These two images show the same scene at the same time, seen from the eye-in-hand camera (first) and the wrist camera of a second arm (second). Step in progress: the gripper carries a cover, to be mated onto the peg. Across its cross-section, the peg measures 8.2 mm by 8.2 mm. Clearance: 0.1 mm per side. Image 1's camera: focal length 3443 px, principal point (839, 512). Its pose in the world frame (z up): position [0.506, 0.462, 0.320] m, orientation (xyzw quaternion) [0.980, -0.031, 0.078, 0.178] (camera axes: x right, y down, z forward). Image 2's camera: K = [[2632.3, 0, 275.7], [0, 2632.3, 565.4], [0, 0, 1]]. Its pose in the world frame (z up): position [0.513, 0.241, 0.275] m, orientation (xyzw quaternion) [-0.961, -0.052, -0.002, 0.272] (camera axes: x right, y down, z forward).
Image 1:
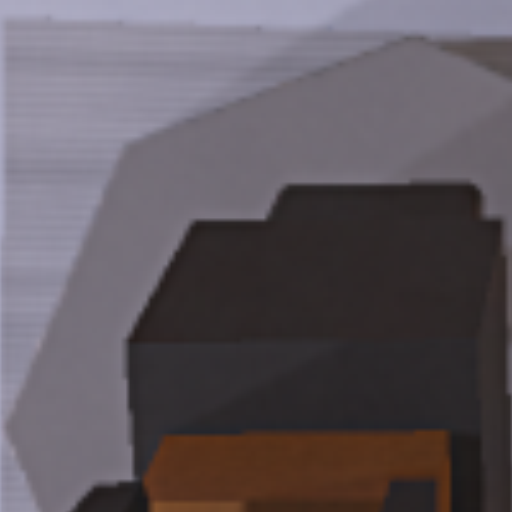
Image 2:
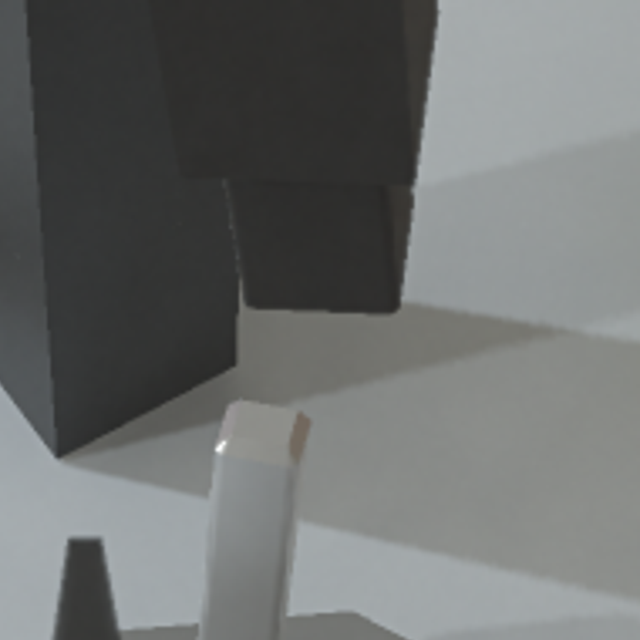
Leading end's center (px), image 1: (384, 281)
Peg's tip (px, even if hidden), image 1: (319, 313)
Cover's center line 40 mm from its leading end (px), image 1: (325, 461)
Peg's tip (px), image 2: (264, 423)
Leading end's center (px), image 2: (329, 253)
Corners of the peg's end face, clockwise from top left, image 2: (241, 399), (299, 410), (288, 447), (229, 436)
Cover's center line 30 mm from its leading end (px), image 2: (302, 15)
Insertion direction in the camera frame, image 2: [-0.09, 0.73, 0.68]
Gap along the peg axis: 19 mm
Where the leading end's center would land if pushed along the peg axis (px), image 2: (310, 412)
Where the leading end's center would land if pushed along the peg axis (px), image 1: (372, 277)
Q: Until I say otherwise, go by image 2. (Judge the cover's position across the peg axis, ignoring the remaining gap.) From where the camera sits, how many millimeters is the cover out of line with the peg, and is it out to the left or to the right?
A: 4 mm, to the right
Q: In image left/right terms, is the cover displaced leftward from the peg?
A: No
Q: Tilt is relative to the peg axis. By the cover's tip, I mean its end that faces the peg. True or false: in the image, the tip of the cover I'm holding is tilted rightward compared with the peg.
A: True
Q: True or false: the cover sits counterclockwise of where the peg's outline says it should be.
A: True.
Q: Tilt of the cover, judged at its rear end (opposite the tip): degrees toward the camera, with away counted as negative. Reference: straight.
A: 14°
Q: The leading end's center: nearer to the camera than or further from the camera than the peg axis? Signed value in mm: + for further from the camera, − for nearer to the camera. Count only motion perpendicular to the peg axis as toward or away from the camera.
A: 2
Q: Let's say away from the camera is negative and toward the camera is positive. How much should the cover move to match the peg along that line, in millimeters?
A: +2 mm
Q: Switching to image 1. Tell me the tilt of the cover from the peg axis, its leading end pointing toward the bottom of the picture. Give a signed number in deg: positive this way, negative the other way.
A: -15
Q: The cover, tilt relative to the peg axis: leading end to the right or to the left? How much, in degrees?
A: Right, 8 degrees
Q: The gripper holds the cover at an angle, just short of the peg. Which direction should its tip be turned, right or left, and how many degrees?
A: Left, 8 degrees
